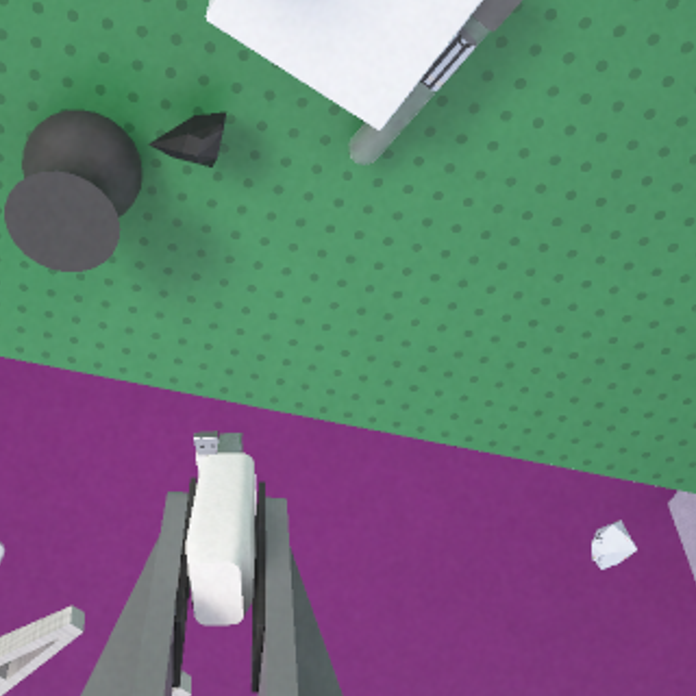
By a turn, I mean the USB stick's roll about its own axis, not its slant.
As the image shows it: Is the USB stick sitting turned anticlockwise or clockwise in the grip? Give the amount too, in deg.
anticlockwise, 7°
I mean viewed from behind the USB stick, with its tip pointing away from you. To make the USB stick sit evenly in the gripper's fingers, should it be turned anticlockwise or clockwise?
clockwise
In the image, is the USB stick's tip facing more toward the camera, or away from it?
away
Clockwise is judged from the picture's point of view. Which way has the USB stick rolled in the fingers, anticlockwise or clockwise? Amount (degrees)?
anticlockwise, 7°
